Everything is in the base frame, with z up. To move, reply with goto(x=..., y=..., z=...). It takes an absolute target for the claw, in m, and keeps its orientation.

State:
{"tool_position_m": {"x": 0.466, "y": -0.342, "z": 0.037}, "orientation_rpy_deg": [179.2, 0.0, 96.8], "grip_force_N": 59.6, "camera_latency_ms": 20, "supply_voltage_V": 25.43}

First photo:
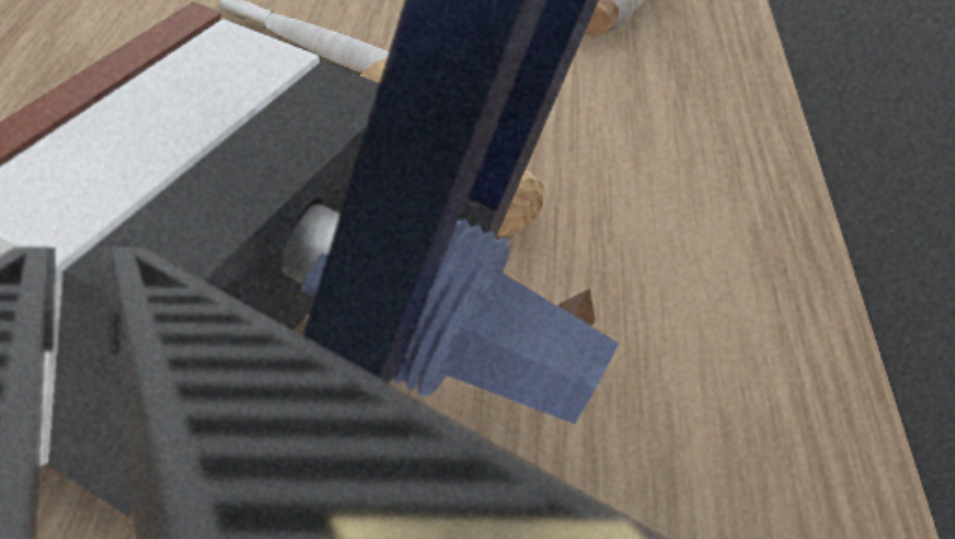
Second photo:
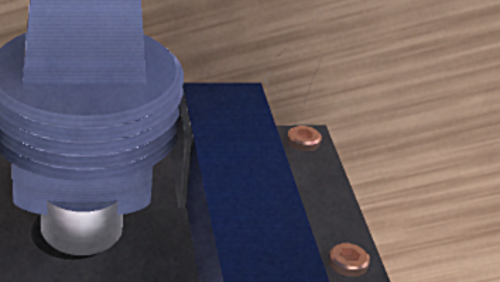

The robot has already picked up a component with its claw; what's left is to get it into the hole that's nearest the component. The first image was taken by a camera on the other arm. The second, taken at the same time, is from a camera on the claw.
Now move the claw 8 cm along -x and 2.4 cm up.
goto(x=0.386, y=-0.342, z=0.061)
